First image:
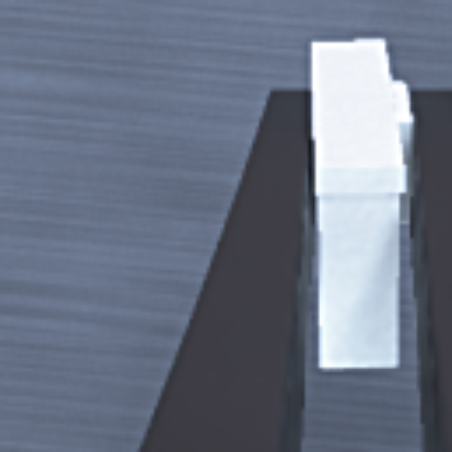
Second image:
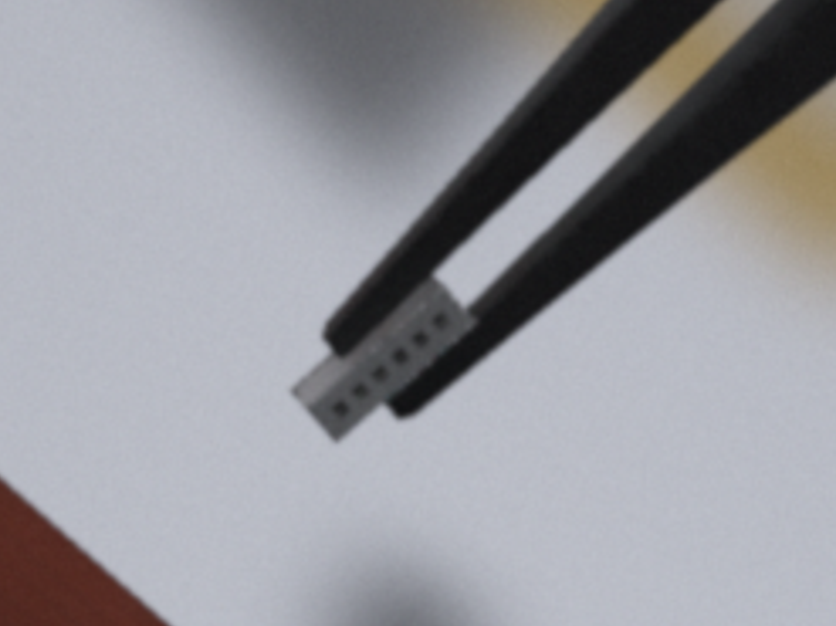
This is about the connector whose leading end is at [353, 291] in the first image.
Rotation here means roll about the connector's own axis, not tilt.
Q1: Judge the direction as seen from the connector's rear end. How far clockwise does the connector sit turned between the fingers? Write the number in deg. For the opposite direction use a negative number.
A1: -3
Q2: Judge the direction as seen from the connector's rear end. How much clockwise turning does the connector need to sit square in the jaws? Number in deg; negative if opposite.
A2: +3
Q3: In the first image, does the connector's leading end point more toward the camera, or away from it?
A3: away
